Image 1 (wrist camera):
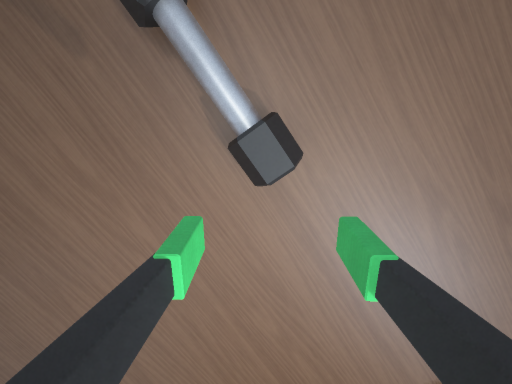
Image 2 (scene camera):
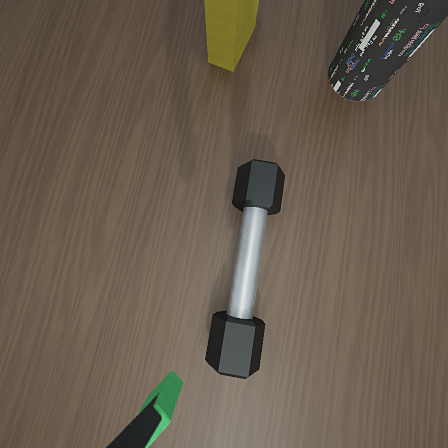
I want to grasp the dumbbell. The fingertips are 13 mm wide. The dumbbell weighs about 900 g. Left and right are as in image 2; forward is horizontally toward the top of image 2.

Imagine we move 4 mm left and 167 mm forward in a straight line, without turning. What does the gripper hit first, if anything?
Nothing
